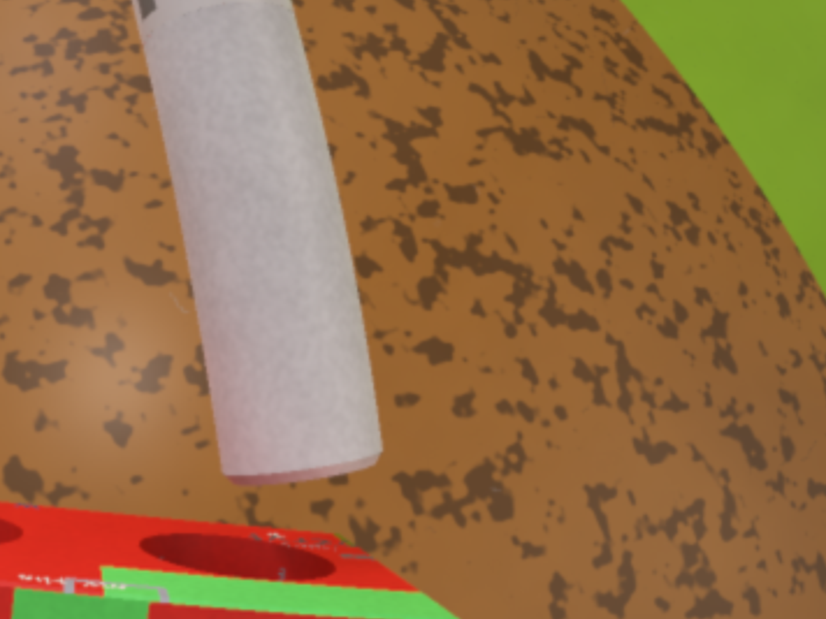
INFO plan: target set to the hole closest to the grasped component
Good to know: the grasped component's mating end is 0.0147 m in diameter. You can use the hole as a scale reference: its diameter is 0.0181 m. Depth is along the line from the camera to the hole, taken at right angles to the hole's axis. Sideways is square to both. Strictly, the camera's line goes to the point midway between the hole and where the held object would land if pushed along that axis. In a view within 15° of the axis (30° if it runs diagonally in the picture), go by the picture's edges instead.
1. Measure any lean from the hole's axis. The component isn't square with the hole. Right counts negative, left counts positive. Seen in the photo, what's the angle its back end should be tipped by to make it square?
-15°
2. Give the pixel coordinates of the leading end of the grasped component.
(303, 472)
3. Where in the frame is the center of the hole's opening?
(237, 554)
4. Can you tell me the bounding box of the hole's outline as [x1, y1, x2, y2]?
[138, 533, 335, 580]
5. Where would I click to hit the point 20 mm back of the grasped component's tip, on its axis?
(267, 251)
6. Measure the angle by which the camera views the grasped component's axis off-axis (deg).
84
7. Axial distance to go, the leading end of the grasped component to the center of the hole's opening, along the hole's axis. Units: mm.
7.9 mm
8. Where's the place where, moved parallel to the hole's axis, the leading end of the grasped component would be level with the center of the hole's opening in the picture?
(291, 558)
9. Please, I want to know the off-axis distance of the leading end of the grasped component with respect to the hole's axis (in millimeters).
5.3
